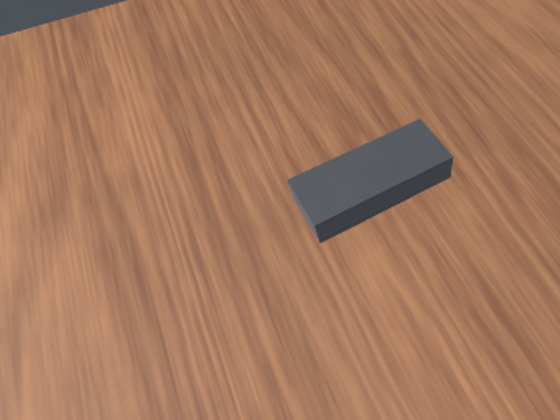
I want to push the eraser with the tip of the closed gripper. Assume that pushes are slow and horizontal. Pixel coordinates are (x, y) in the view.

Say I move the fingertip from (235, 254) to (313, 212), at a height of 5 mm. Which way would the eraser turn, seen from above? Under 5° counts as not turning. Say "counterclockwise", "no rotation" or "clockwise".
no rotation
